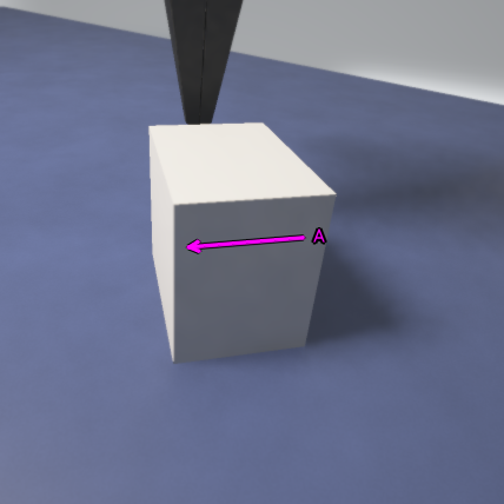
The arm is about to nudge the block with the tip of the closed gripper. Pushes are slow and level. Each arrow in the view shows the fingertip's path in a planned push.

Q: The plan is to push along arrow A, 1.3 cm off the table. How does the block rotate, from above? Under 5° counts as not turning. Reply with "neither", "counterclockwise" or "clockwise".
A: counterclockwise

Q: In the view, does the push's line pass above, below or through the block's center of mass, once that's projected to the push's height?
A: Above it

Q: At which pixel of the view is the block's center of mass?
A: (222, 230)

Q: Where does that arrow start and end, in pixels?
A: From (303, 237) to (189, 247)
